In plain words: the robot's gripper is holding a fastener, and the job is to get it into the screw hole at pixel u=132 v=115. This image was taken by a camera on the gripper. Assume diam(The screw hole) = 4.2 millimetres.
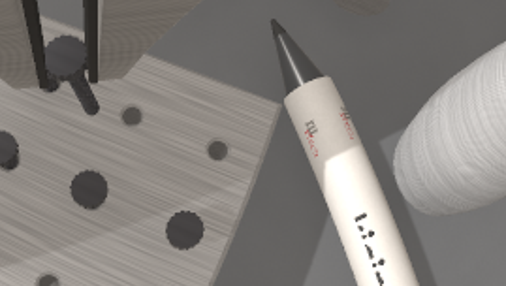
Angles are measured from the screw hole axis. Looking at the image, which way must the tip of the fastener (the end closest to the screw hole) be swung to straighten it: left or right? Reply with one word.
left
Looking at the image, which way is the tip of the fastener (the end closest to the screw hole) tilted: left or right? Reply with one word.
right
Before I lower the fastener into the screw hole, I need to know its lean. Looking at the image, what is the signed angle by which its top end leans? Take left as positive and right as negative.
6°
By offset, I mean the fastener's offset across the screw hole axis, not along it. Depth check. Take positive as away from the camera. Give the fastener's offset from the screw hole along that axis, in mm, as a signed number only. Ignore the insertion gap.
-2
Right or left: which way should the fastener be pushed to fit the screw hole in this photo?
It should be pushed to the right.
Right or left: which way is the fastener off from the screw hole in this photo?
It's off to the left.
